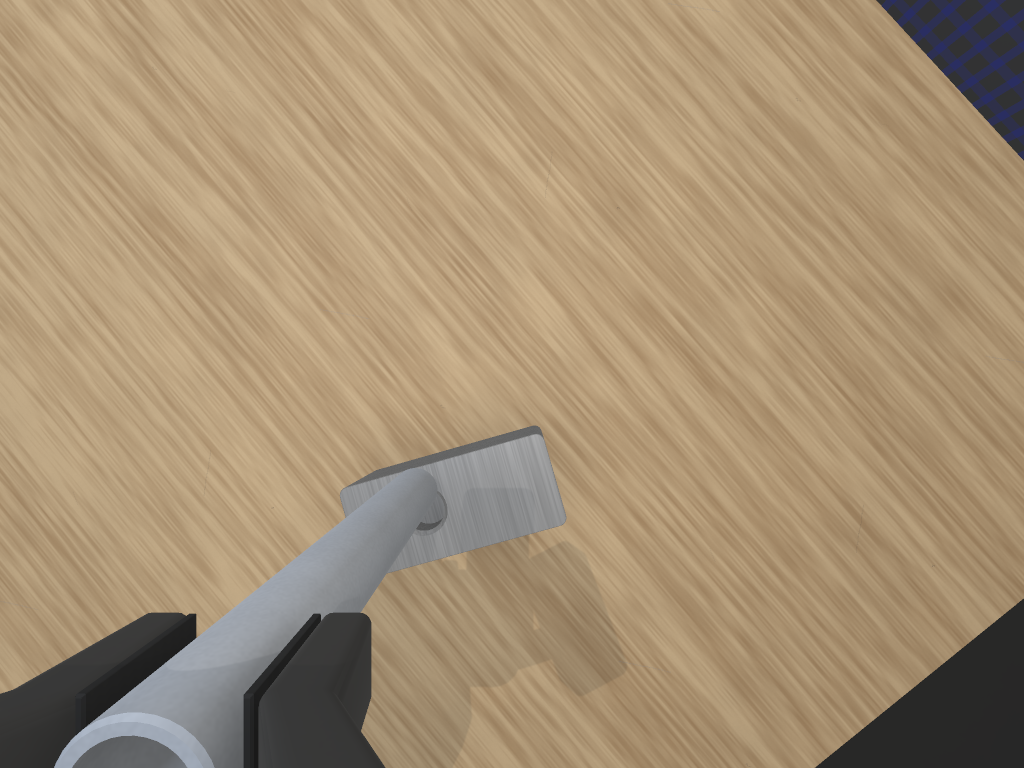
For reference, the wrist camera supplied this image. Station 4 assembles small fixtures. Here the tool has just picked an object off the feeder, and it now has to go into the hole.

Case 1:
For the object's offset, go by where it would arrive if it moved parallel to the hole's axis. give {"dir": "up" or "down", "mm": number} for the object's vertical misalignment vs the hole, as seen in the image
{"dir": "up", "mm": 15.1}
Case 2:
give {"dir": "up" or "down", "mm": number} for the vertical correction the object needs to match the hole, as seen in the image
{"dir": "down", "mm": 15.1}
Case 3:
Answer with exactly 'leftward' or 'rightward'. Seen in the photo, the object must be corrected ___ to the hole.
leftward
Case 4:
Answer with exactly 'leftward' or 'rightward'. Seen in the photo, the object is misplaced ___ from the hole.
rightward
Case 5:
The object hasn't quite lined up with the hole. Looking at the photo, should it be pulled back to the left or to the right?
It should be pulled back to the left.
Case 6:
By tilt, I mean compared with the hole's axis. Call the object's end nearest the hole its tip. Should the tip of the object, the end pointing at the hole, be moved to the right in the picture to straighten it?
Yes
